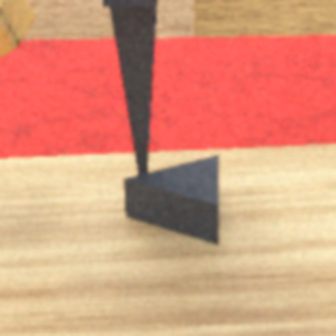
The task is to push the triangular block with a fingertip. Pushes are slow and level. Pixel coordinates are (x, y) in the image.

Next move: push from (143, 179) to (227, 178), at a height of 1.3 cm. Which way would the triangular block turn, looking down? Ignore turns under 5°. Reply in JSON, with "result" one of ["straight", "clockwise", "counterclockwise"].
{"result": "clockwise"}
